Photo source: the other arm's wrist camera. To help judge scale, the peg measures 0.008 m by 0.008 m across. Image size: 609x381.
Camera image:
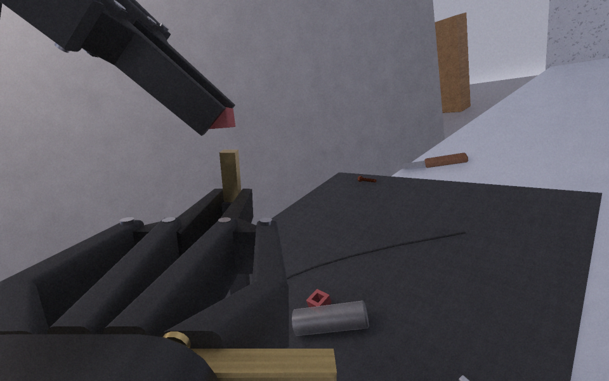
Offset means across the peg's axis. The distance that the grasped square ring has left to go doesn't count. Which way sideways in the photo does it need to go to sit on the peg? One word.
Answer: right

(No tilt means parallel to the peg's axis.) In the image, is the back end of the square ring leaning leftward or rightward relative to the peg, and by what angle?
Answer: Leftward, 3°

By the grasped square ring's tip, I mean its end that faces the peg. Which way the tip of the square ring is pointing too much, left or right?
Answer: It points too much to the right.

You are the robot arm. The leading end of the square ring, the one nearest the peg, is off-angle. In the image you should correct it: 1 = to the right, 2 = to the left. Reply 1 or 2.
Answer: 2

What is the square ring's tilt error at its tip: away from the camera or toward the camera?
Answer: The tip is off by 6° toward the camera.

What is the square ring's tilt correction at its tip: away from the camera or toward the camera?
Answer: The tip needs 6° away from the camera.

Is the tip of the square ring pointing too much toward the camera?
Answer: Yes
